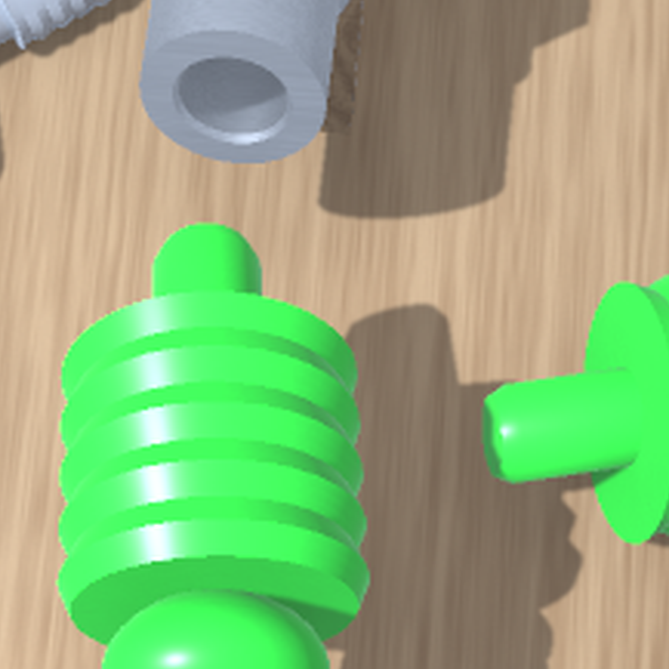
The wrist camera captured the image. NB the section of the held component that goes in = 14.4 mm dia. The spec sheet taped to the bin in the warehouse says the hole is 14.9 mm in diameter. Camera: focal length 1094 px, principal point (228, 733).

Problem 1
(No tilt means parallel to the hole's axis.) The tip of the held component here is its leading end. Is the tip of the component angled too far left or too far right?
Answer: Too far left
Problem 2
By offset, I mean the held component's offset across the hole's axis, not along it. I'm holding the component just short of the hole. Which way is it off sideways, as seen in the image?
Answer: Left.
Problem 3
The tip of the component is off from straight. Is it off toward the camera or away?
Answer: away
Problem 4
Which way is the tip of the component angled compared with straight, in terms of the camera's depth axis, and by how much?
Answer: Away from the camera, 9°
